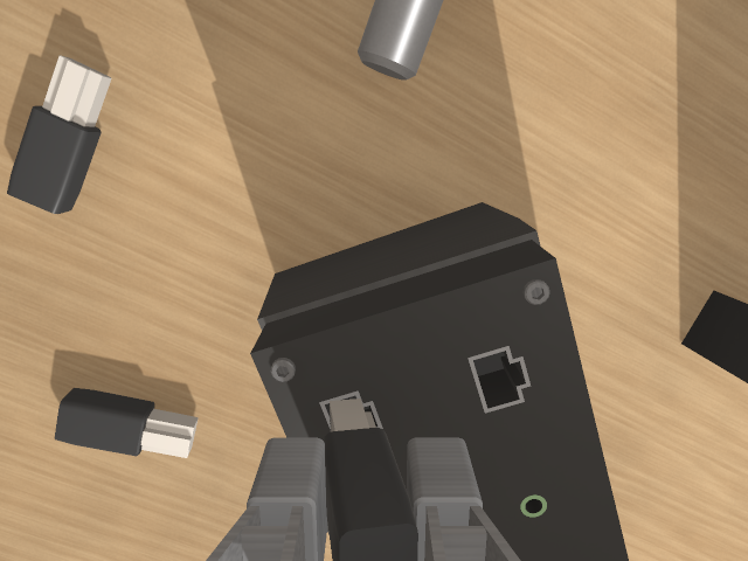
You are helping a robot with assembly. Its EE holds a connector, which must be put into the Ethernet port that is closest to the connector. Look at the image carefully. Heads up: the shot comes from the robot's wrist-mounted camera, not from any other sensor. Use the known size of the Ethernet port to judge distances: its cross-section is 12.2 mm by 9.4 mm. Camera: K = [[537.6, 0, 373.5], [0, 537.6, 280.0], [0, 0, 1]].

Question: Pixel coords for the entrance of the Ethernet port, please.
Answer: [349, 423]

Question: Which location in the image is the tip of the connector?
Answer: [345, 423]

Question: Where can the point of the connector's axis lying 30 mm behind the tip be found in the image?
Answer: [367, 518]

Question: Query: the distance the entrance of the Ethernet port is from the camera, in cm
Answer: 12.3 cm

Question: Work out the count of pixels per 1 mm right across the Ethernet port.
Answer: 4.5

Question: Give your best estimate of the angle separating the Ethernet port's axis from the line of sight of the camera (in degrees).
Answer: 32 degrees

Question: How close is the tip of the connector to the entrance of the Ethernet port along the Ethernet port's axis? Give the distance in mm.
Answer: 4 mm

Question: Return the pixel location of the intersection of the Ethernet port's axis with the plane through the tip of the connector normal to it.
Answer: [348, 432]

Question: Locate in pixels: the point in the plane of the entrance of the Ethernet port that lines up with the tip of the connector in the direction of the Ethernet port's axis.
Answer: [346, 415]

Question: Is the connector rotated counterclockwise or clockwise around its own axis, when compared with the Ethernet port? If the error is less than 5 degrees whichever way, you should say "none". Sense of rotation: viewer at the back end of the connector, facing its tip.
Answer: clockwise

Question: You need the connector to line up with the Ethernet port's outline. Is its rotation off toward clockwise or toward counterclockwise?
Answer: It's off toward clockwise.

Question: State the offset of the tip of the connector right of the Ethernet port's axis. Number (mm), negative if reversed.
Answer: -1

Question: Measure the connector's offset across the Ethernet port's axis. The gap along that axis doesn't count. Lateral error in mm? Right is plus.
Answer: -1 mm

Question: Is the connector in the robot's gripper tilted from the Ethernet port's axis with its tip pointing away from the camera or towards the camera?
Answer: away

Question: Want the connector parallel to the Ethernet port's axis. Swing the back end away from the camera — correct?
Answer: yes
